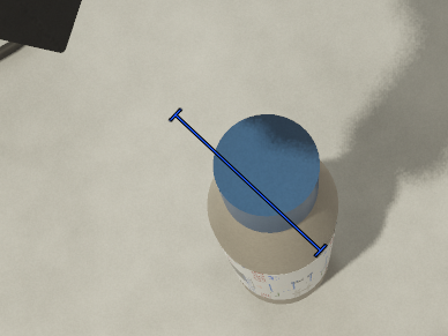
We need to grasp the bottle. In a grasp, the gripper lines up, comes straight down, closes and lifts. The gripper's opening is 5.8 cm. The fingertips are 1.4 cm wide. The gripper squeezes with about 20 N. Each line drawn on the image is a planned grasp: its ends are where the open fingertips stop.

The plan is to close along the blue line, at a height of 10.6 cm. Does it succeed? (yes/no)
yes
